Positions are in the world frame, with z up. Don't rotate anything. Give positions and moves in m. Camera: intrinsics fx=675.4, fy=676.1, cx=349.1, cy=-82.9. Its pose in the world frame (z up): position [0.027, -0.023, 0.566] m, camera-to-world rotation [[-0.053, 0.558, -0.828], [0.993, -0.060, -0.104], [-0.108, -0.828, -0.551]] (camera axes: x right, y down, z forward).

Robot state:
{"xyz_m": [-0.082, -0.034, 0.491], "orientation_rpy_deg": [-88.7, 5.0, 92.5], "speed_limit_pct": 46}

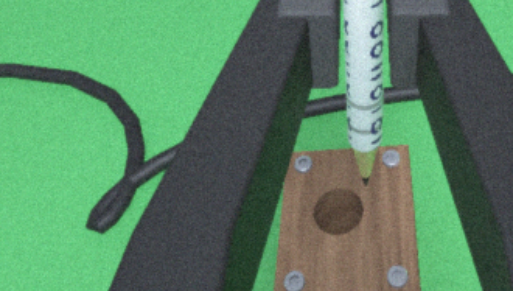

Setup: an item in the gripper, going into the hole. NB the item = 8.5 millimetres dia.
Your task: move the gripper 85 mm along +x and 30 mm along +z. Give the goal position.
[0.003, -0.034, 0.521]
